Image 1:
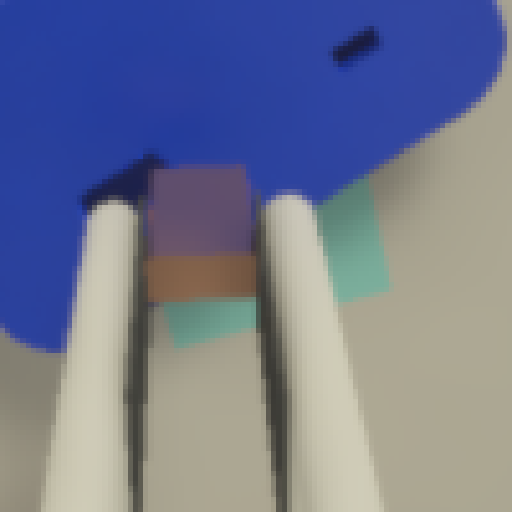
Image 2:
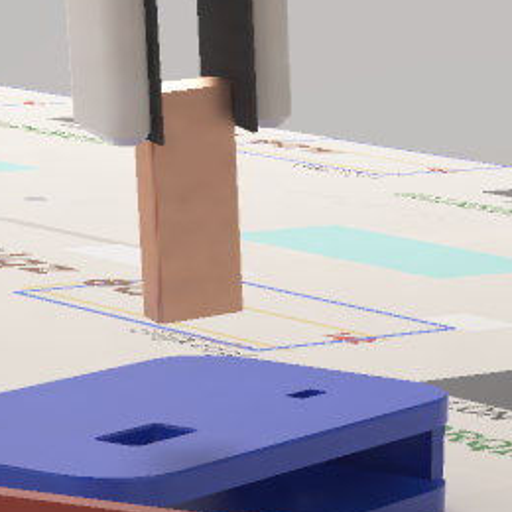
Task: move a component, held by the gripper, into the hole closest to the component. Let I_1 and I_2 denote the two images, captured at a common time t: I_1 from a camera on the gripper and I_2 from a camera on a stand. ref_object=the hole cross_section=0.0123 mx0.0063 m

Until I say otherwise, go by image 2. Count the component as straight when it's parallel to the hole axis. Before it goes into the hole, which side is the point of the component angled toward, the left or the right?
It's angled toward the right.
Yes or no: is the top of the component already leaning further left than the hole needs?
yes
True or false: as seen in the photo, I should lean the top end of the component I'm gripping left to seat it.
False
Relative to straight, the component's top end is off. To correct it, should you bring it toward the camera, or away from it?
away
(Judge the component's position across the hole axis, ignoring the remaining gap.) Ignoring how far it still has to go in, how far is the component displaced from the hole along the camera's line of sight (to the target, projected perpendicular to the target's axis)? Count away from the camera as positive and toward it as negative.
+7.1 mm
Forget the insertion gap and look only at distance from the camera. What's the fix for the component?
Move it toward the camera.
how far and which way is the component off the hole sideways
5.4 mm right
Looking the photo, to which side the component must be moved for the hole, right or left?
Left
